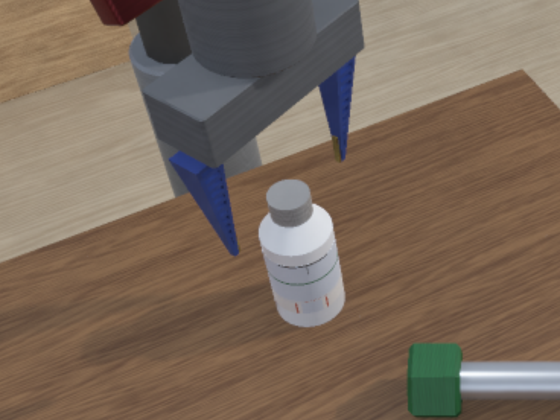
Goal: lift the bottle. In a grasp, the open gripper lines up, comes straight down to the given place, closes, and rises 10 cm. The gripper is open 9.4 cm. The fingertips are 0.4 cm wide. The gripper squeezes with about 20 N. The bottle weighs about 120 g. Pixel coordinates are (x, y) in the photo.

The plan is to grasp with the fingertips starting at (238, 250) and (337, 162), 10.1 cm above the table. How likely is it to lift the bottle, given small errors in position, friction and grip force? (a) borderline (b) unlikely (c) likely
c
